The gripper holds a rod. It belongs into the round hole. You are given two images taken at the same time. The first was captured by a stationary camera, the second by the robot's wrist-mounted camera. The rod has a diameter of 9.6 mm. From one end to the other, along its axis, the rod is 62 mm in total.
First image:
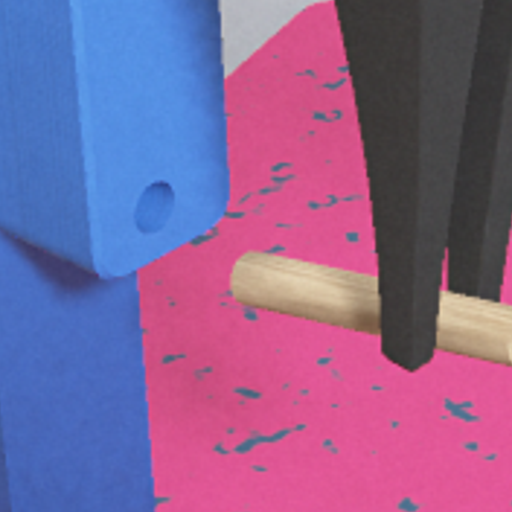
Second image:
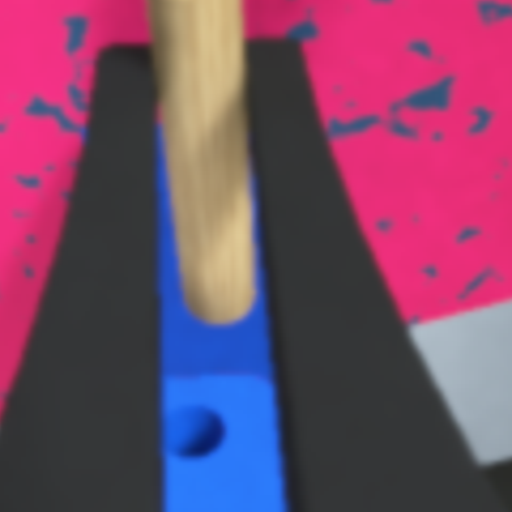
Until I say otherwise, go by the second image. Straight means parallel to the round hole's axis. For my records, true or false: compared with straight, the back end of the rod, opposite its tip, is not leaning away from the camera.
True
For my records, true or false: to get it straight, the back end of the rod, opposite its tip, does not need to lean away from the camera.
False
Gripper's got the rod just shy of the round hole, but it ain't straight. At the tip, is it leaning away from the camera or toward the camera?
Away
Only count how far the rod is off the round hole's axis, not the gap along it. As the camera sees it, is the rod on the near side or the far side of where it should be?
the far side
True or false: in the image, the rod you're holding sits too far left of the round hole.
False
